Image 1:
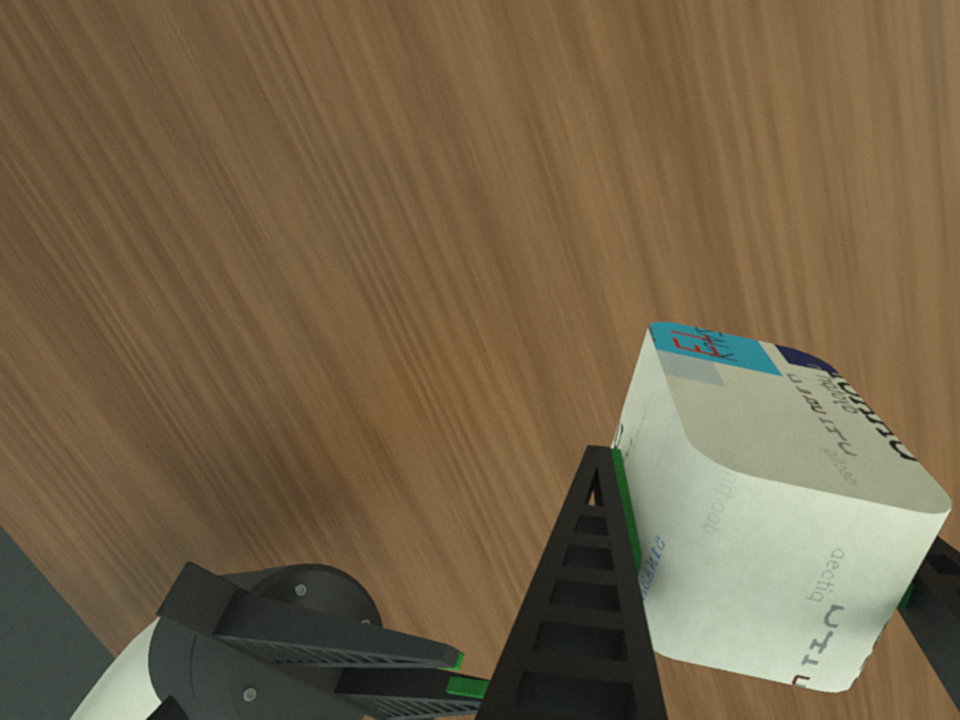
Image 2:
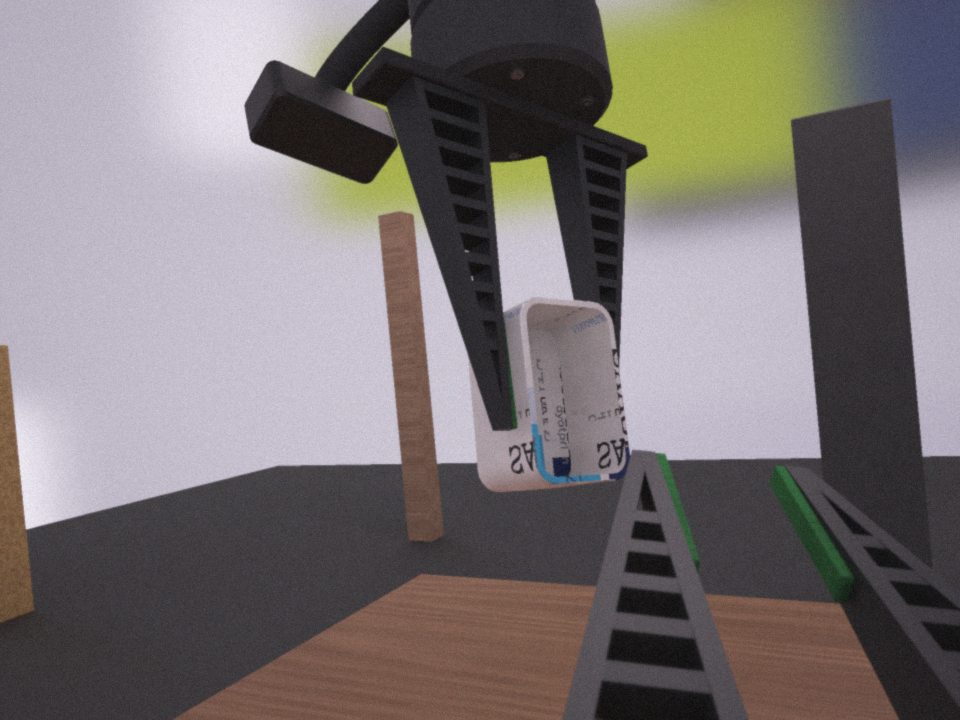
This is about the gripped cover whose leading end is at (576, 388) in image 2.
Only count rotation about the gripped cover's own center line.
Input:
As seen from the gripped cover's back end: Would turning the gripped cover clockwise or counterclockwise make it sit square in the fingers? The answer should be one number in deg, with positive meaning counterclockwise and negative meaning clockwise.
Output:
0.1
